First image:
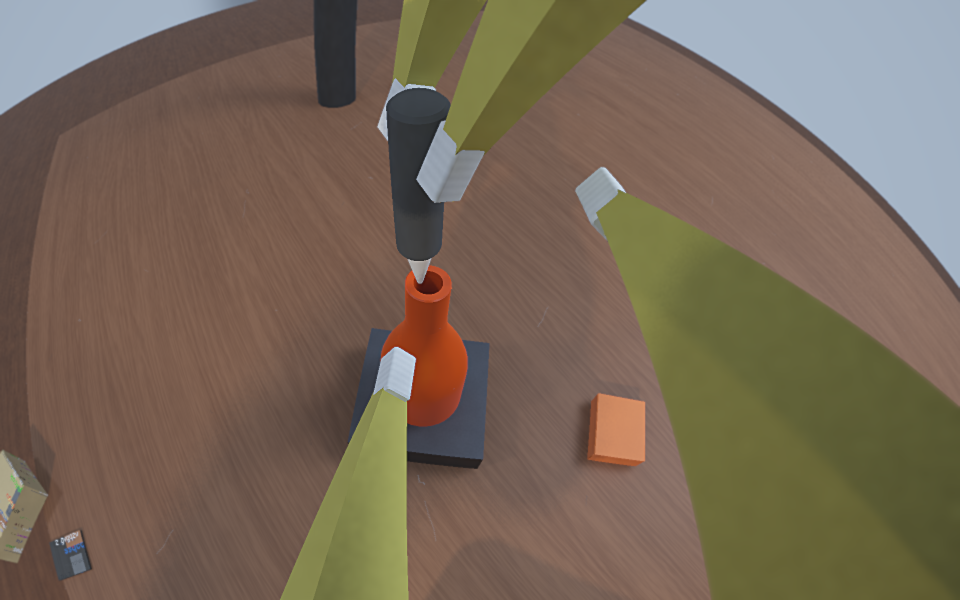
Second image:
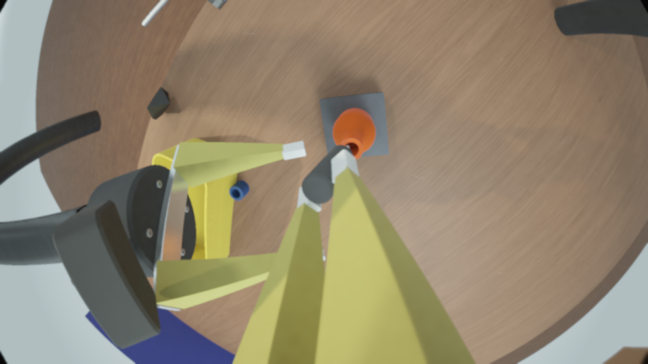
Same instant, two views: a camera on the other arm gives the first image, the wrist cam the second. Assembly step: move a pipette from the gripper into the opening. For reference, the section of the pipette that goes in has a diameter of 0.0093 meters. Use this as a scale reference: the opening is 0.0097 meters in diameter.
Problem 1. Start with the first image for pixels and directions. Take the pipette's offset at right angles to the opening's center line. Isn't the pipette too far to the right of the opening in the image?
No
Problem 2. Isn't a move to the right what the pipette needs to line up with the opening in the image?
Yes
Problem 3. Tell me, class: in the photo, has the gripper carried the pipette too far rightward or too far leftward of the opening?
It has carried it too far leftward.
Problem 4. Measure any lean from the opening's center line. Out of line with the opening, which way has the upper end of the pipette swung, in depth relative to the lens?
Toward the lens
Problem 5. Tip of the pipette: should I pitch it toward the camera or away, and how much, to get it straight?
Toward, 6°
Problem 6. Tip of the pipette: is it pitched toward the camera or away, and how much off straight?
Away, 6°
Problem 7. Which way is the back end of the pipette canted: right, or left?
It's canted left.
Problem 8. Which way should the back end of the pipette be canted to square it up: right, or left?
It should be canted right.
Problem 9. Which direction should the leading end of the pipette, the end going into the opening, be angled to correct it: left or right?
left
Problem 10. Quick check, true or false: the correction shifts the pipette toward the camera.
False
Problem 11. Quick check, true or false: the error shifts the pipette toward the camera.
True
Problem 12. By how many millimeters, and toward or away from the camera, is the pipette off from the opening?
2 mm toward the camera.
